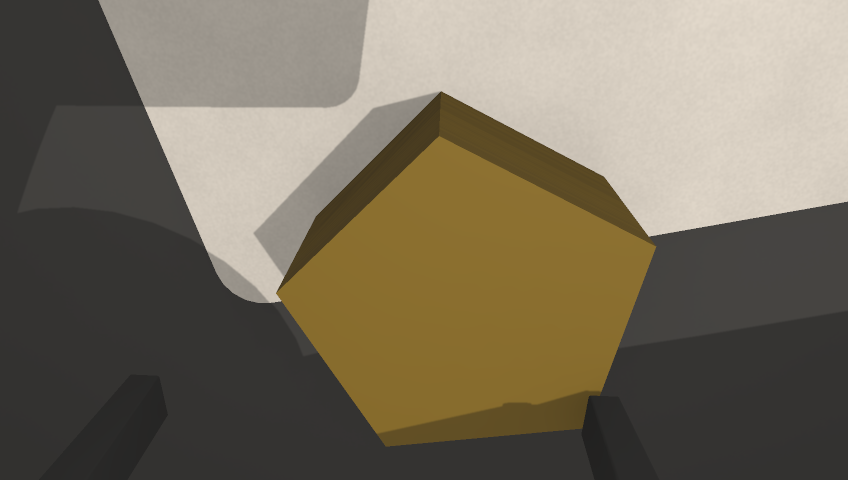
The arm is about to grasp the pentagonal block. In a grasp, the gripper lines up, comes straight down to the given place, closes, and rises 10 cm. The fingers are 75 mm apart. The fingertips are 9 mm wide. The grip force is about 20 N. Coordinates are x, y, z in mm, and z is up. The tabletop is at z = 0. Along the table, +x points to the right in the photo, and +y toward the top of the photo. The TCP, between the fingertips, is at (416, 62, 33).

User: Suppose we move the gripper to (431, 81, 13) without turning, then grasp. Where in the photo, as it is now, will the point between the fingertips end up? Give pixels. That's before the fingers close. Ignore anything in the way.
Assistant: (460, 264)

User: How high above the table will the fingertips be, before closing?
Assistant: 13 mm

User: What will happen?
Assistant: It's held firmly, and lifts cleanly.
